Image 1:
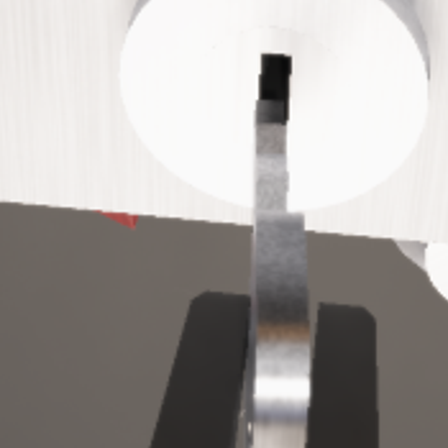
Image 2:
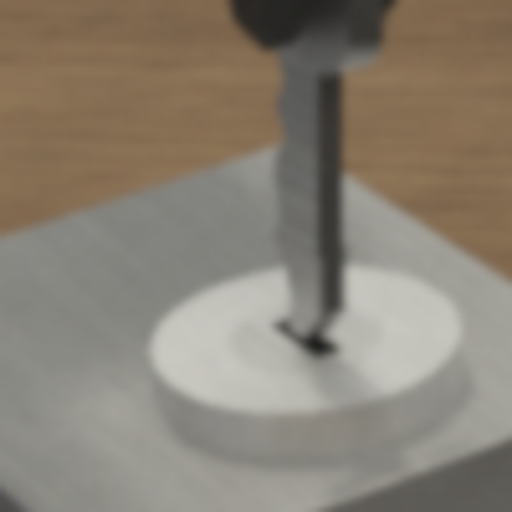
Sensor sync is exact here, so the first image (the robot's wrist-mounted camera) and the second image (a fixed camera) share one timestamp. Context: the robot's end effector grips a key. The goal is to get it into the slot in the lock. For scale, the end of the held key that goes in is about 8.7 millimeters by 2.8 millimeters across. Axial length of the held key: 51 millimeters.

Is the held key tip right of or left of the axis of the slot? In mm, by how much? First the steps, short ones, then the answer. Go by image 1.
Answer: Tip at x=268, y=111, slot at x=274, y=91
Gap along the axis ≈ 1.4 mm
Pushed straight in, it lands at x=270, y=103
Its miss has a component of 2.6 px left
Scale that way ≈ 10.51 px/mm
Offset = 2.6 / 10.51 = 0.2 mm
=> left, 0.2 mm
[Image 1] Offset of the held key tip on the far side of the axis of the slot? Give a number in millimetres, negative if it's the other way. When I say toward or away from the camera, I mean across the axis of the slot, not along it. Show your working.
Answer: Image 1: tip at x=268, y=111, slot at x=274, y=91
Image 2: tip at x=309, y=330, slot at x=306, y=337
Let g be the gap along the axis, d the offset away from image 1's camera, and s the offset to the right in image 1
s ≈ -0.2 mm
In image 1 it looks 2.0 mm out along the axis: 0.6 g + 0.8 d = 2.0
In image 2 it looks 0.6 mm out along the axis: 0.89 g - 0.42 d + 0.19 s = 0.6
Solving: g = 1.4 mm, d = 1.4 mm
=> +1.4
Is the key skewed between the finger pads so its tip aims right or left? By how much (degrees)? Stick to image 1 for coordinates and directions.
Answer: left, 6°
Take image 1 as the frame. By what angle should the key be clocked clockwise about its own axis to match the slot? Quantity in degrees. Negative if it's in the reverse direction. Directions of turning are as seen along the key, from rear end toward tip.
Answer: -1
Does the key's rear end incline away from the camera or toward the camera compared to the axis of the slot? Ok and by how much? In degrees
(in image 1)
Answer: toward, 4°
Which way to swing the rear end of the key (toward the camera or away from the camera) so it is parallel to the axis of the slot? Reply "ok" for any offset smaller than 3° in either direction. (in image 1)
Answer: away
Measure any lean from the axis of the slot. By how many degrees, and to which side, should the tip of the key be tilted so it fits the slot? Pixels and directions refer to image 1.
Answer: 5° to the right
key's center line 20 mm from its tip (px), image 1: x=271, y=238
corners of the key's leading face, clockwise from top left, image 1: x=254, y=99, x=284, y=101, x=282, y=124, x=253, y=122
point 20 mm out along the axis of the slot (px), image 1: x=253, y=227
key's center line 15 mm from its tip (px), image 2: x=307, y=180
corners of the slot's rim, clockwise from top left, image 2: x=268, y=325, x=295, y=315, x=344, y=349, x=316, y=359
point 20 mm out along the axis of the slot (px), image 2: x=292, y=146
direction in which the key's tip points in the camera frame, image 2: [0.00, 0.98, 0.18]
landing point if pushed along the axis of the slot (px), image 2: x=310, y=343
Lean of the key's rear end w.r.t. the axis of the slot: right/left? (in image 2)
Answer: right
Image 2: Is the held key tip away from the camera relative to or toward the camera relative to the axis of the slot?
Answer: toward
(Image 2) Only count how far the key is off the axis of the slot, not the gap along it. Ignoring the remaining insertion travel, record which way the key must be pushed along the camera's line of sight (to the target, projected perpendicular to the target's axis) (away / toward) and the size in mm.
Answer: Away, 1.4 mm
